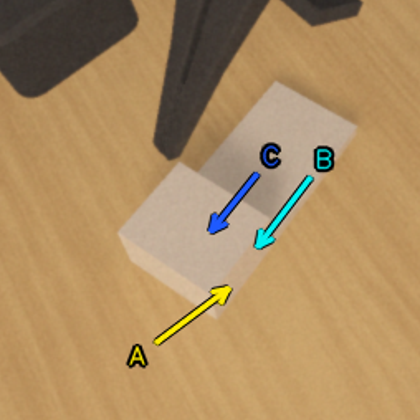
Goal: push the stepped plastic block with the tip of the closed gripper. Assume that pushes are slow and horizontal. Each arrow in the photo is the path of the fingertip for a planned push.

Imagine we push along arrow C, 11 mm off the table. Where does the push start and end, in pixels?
From [256, 175] to [211, 230]

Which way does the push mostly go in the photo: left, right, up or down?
down

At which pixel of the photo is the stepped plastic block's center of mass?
[223, 213]

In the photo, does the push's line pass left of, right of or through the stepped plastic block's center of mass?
Through it

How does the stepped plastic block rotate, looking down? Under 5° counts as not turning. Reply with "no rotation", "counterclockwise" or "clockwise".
no rotation
